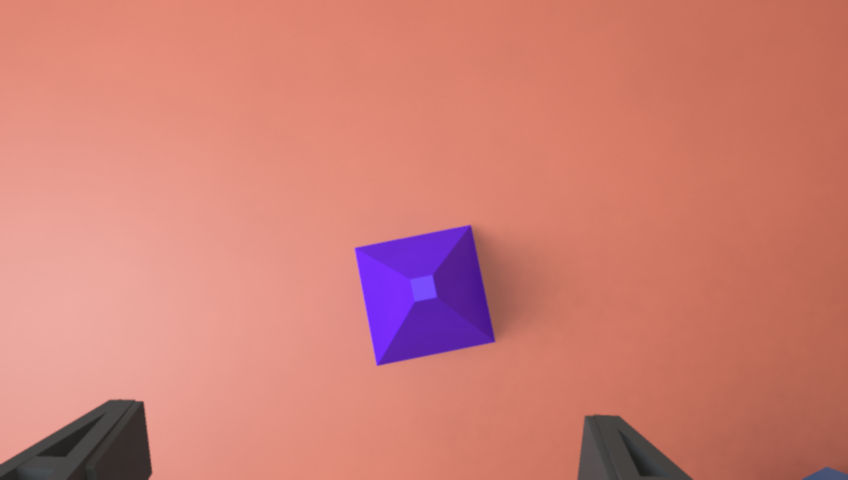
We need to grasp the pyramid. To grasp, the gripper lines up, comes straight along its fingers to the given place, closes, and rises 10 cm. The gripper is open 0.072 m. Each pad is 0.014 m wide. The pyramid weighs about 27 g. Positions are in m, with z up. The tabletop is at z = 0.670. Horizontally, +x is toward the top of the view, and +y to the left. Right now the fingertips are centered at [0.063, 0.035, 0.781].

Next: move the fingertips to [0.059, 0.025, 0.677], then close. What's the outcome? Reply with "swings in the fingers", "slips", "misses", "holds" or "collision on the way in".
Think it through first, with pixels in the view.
Open fingertips: [312, 395] and [538, 402]
Their height above the table: 0.007 m
Way in: clear.
Between the pads: nothing. They close 0.009 m short of it.
Answer: misses
